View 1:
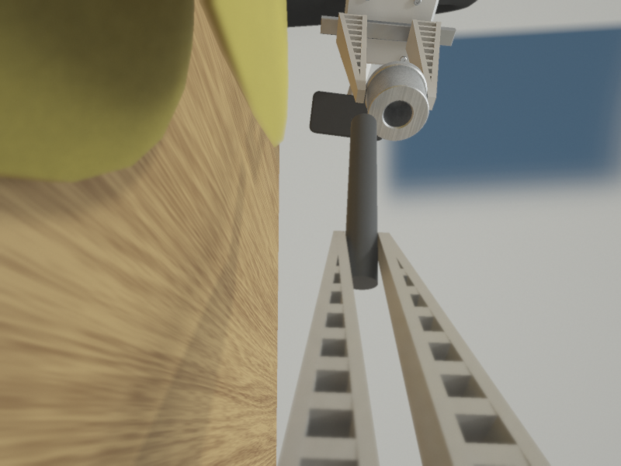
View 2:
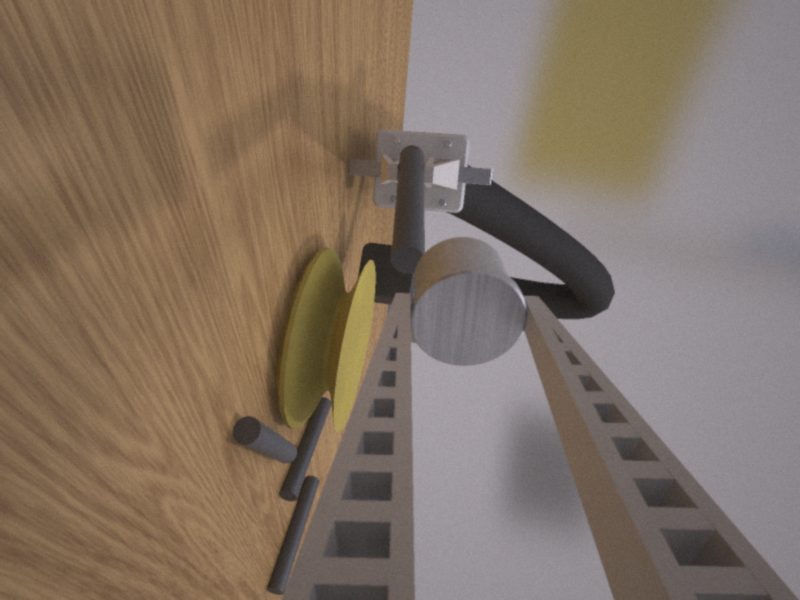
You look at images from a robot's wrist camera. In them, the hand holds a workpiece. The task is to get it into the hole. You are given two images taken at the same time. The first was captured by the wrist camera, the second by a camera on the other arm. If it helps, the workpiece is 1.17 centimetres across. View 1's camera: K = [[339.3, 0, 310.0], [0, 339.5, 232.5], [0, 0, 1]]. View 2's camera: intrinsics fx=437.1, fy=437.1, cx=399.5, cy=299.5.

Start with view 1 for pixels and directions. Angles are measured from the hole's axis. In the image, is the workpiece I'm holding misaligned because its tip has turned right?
Yes

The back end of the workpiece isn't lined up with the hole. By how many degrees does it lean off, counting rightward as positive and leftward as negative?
-2°

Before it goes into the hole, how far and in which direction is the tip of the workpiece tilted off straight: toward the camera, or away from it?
11° toward the camera

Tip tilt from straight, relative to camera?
11° toward the camera.

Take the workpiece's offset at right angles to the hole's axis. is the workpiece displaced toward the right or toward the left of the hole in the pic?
toward the left

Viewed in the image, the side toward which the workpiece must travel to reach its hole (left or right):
Right

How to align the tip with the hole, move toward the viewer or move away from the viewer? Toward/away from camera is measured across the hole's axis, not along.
away

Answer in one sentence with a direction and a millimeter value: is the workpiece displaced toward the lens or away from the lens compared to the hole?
It is displaced 4.4 mm toward the lens.

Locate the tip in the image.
[363, 124]

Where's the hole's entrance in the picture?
[397, 115]

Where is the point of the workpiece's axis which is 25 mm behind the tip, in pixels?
[362, 164]

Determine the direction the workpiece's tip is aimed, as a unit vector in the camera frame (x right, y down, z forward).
[0.09, -0.85, 0.52]

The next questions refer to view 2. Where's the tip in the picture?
[407, 260]

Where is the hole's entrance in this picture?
[459, 277]

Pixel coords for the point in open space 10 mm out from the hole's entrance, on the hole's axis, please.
[456, 263]

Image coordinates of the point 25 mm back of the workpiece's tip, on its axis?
[409, 219]

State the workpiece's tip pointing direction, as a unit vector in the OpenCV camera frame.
[-0.04, 0.69, -0.73]

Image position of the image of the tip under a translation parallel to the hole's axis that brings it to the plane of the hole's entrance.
[407, 277]

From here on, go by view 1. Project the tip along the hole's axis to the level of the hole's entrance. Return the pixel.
[363, 111]

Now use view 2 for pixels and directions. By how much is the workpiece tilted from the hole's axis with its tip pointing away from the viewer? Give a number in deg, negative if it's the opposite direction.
10

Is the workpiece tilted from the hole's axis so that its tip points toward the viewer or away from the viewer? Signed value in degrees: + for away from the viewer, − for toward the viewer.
10
